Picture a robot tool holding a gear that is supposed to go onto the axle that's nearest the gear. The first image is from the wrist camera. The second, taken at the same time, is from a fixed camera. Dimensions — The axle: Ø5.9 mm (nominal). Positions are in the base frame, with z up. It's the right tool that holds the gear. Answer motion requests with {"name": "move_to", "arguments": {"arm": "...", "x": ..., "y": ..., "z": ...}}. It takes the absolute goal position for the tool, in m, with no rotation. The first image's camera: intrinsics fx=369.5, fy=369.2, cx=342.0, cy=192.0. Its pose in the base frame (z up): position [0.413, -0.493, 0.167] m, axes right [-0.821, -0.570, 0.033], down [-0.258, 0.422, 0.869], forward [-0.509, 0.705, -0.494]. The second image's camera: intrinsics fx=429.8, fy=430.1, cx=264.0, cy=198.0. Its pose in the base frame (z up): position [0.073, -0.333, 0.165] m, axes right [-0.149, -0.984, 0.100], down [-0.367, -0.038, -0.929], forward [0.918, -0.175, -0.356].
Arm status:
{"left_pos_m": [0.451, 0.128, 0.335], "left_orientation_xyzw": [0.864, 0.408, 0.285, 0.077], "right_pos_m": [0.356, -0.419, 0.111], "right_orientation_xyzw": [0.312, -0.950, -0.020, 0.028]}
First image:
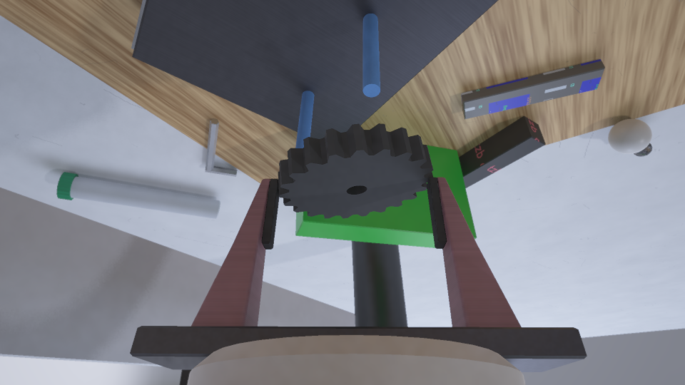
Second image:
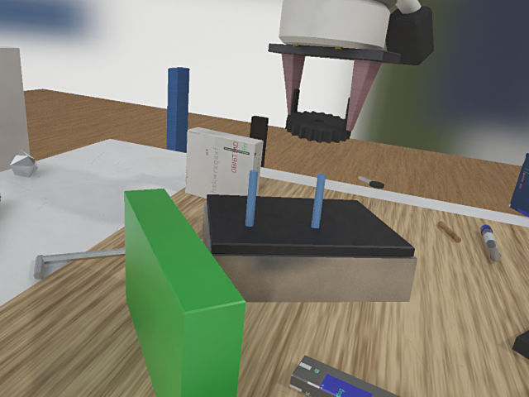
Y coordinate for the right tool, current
-0.419
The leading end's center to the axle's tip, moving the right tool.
{"name": "move_to", "arguments": {"arm": "right", "x": 0.351, "y": -0.425, "z": 0.082}}
